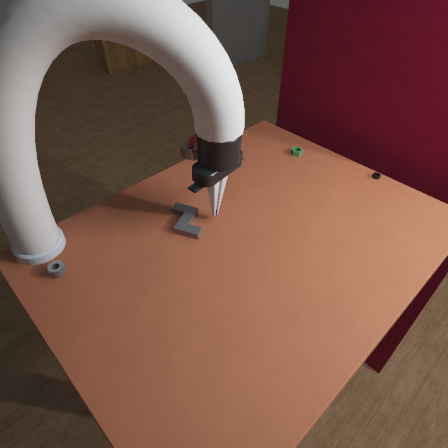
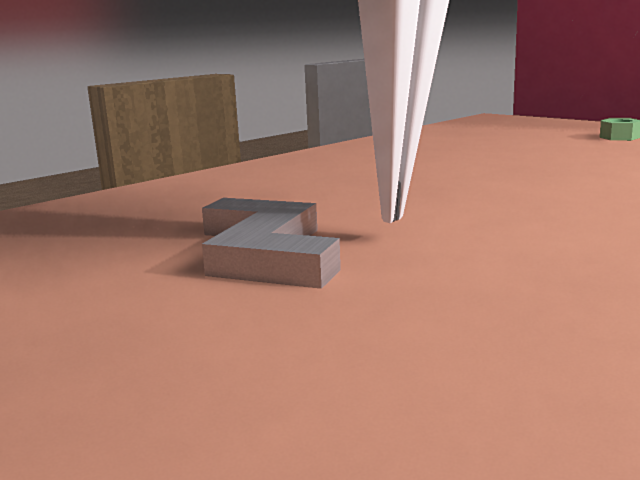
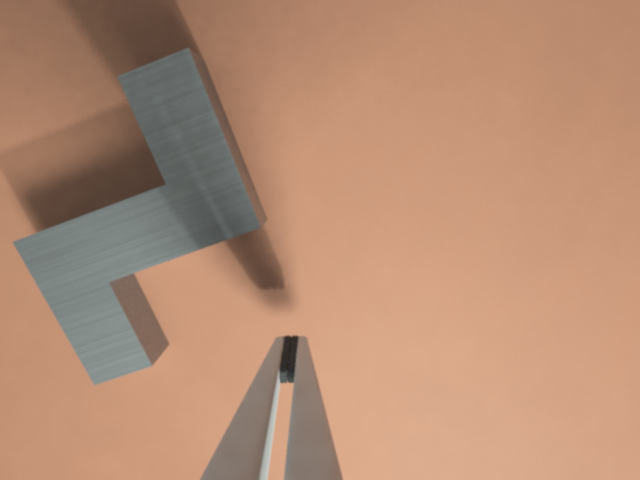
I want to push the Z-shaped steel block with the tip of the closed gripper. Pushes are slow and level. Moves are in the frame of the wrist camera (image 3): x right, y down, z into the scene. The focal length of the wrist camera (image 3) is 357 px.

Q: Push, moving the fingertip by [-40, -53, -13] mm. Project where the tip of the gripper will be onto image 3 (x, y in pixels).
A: [152, 172]

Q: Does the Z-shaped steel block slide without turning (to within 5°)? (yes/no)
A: no

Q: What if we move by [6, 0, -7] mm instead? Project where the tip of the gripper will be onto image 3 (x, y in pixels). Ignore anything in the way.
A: [310, 347]
